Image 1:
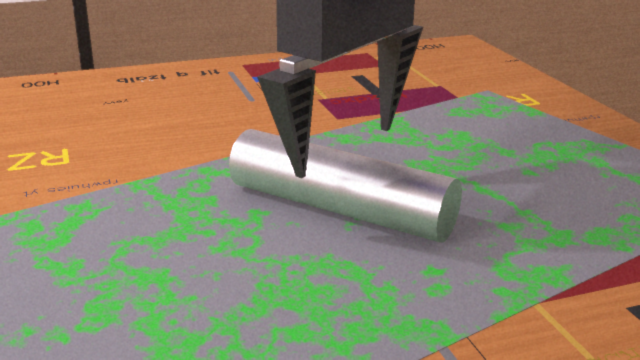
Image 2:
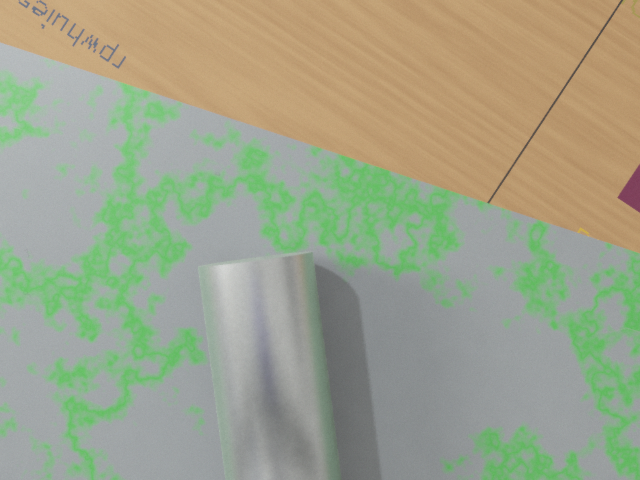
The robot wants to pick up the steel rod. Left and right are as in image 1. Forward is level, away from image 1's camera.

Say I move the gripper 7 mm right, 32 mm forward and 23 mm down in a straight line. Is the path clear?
No.
